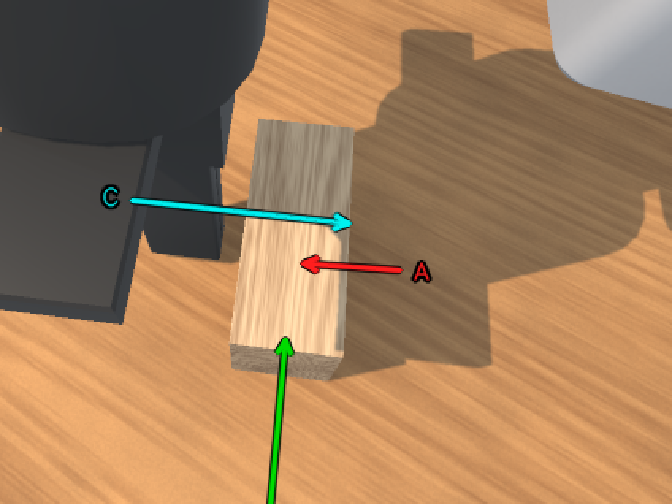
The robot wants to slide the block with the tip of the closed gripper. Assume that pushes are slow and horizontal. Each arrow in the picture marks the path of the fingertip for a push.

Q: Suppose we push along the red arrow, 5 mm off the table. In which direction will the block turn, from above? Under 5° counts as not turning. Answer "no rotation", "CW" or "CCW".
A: no rotation

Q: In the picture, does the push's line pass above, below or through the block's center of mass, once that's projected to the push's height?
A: Through it

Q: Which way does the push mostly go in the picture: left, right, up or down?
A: left

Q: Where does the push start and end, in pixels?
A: From (399, 270) to (303, 263)
